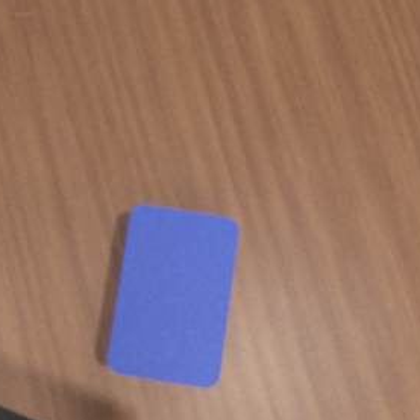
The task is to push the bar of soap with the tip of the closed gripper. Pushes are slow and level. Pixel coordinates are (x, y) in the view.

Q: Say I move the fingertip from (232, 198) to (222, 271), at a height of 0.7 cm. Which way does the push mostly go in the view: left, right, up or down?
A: down

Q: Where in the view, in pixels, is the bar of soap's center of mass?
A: (171, 296)

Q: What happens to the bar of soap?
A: It slides, and turns clockwise by about 15° (seen from above).
